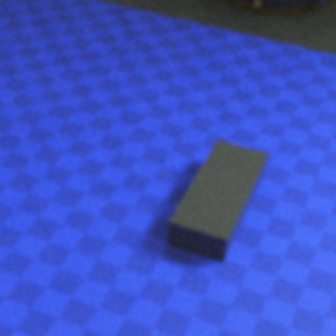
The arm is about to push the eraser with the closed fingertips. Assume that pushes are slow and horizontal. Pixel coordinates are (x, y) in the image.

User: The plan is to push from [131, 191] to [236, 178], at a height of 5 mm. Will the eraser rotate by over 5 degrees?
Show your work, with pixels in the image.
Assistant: In the image, it goes mostly right.
The center of mass is at [220, 197].
The push's line passes above the center of mass.
Pushing right, above the center of mass, turns it clockwise.
Answer: Yes.
